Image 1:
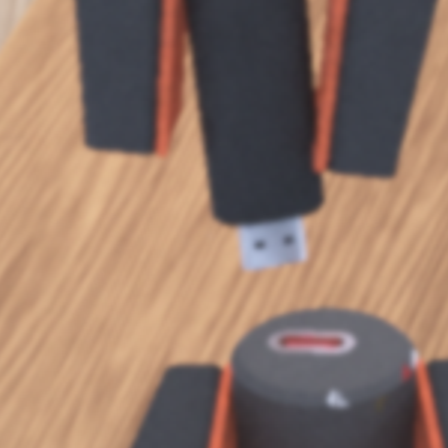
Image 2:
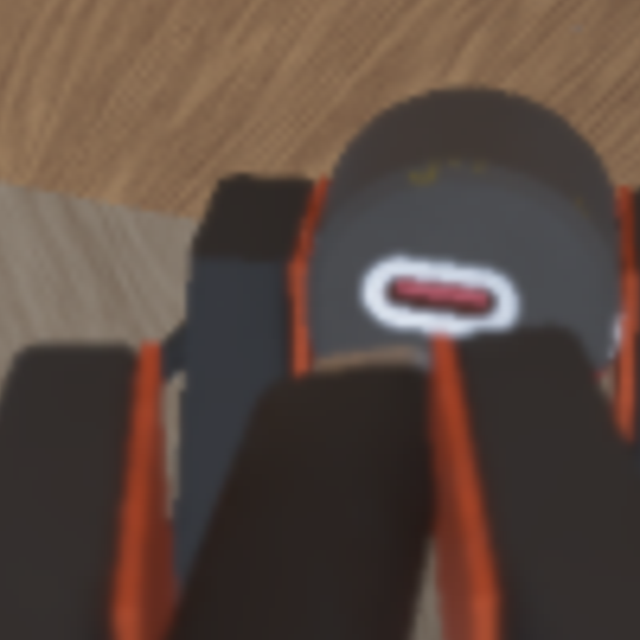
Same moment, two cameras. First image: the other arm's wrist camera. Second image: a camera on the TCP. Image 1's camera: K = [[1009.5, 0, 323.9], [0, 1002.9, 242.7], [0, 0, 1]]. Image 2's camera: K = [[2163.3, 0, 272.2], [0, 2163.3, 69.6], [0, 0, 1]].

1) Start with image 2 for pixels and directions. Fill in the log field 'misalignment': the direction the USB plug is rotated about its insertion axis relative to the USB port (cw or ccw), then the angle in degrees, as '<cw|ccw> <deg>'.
ccw 20

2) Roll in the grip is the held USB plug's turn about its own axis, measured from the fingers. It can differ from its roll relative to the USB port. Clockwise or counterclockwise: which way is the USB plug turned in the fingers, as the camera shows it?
counterclockwise

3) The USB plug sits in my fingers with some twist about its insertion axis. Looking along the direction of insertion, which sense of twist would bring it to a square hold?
Clockwise

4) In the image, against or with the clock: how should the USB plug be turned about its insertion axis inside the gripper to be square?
with the clock

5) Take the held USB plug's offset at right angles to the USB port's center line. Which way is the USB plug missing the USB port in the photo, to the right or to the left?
It's missing it to the left.

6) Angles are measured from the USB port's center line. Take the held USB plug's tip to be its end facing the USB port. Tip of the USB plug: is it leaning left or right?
Right.
